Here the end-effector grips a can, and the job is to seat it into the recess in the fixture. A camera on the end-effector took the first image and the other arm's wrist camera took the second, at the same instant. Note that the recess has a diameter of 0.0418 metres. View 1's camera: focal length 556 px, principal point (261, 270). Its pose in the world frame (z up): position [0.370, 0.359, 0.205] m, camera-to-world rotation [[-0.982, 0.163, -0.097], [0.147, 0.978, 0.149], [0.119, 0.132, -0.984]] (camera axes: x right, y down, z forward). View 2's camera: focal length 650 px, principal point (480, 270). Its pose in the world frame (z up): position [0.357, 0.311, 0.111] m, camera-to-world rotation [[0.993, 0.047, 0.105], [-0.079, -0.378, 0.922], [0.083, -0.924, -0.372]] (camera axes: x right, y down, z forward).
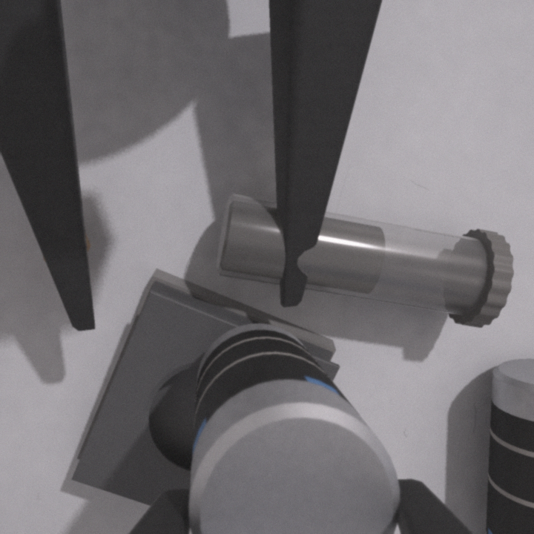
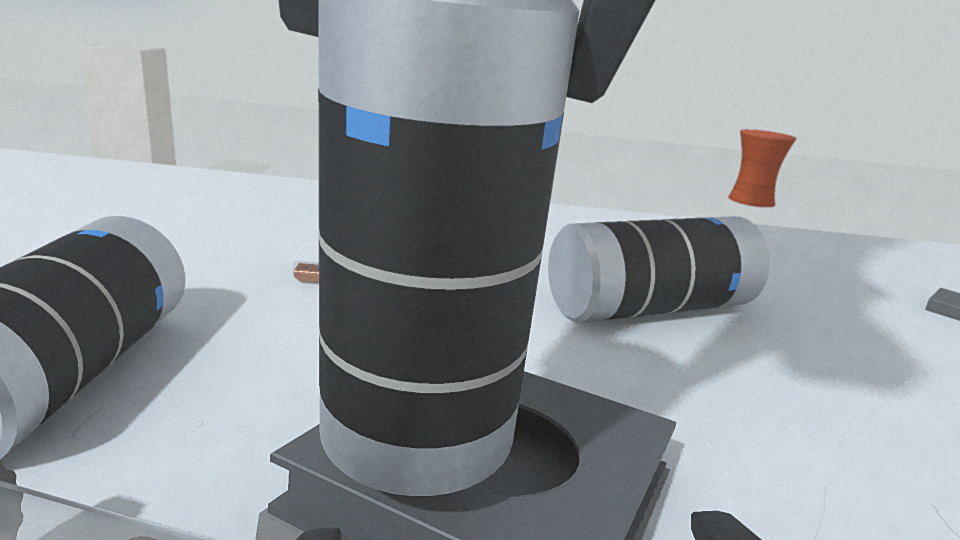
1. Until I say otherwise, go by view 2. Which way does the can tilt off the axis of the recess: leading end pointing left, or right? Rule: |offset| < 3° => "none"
none
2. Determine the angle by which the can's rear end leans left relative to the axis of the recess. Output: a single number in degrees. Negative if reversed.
1
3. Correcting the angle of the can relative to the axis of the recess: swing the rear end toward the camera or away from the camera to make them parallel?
away
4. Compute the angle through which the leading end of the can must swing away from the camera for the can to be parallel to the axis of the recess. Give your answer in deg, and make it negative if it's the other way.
-8
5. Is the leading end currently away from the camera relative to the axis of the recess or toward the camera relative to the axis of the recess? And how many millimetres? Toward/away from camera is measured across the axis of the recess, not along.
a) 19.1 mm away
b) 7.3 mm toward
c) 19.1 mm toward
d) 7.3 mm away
c
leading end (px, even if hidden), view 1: (256, 380)
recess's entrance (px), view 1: (208, 422)
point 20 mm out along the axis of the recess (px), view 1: (207, 453)
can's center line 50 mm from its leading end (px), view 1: (274, 438)
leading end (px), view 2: (417, 433)
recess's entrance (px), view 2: (492, 435)
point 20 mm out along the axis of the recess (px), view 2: (504, 358)
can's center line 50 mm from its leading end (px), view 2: (435, 199)
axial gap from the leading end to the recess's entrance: 9.5 mm
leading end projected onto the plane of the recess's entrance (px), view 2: (412, 473)
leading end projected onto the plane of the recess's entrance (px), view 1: (254, 369)
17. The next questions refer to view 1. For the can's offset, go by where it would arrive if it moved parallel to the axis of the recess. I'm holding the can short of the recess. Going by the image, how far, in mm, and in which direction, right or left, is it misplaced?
16.8 mm, right
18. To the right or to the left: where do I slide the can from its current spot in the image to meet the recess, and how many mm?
To the left, 16.8 mm
